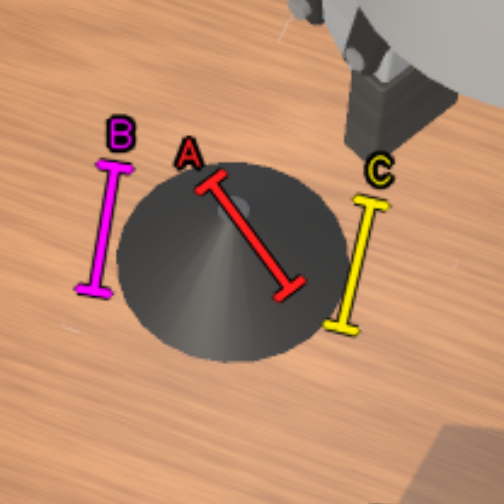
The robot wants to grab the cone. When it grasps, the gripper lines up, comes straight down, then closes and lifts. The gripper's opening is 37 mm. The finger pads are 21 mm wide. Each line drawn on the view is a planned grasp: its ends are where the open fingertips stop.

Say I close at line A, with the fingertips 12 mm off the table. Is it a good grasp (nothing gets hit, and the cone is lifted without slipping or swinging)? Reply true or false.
false
